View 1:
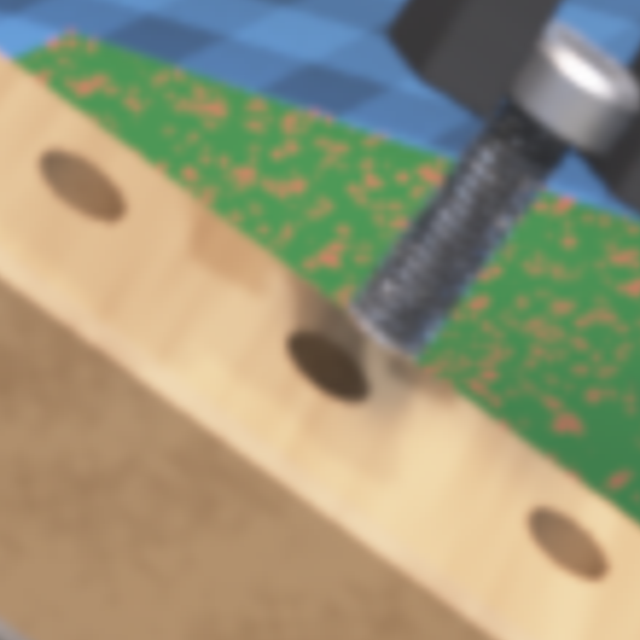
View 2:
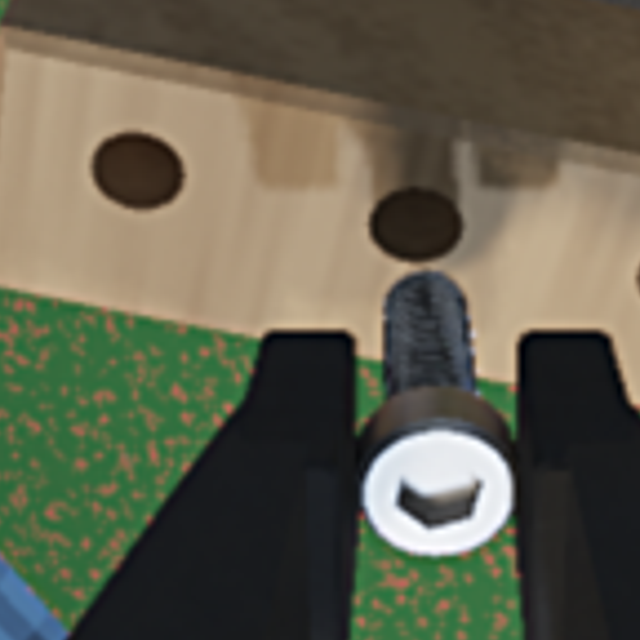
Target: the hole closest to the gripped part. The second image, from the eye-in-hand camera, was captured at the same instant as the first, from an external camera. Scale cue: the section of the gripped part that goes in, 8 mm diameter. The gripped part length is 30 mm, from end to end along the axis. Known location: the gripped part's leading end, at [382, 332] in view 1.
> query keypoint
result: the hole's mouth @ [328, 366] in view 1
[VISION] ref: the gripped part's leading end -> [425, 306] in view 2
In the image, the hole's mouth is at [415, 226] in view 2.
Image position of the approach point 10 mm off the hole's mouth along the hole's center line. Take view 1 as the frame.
[390, 287]
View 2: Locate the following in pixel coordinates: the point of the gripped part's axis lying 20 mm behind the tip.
[433, 422]
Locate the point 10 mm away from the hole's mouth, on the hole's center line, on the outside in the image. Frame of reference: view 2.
[414, 295]
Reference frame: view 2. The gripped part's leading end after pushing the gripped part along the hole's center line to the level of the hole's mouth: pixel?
[425, 254]
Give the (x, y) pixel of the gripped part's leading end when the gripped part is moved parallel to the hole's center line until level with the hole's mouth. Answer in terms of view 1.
[335, 392]
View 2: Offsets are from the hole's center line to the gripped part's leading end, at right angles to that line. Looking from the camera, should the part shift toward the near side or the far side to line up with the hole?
Near side
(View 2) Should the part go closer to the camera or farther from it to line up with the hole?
Closer
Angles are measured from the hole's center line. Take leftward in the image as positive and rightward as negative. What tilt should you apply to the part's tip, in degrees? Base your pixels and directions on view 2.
-2°
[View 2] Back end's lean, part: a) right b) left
a
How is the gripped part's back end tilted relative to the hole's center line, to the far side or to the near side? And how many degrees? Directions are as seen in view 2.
13° to the near side
